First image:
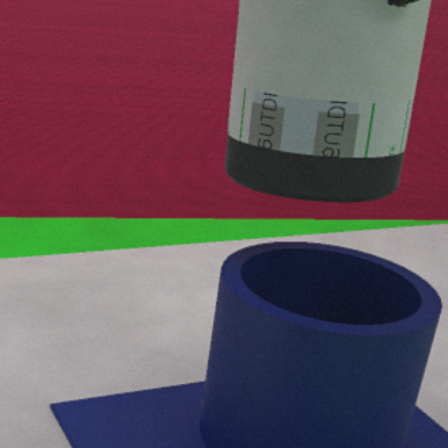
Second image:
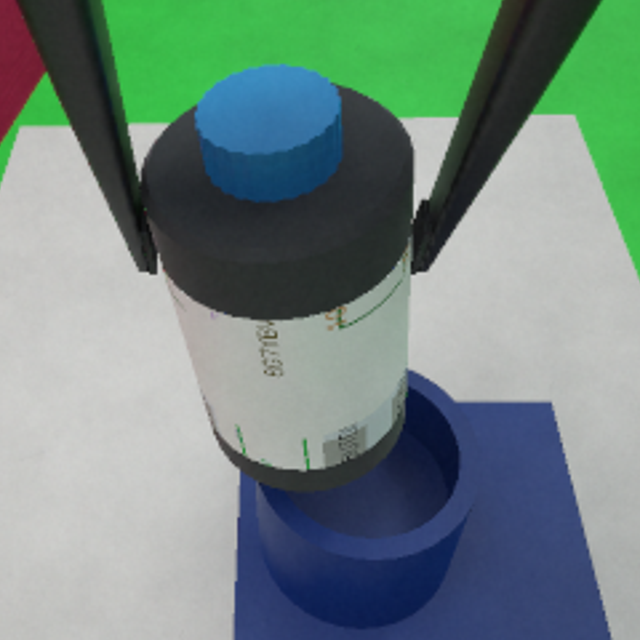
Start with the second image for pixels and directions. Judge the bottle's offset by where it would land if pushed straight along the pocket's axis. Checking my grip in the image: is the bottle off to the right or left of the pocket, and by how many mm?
Left, 19.2 mm

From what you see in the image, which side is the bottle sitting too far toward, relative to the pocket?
The left

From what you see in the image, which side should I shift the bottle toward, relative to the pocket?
The right

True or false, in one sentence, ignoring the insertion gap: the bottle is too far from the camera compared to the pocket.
False, it is not too far from the camera.

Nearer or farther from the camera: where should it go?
farther

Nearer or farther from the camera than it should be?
nearer

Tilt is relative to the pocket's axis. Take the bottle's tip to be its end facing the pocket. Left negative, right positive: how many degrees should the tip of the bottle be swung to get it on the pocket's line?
-5°

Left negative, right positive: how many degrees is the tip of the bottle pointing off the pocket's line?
5°

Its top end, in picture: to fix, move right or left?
right
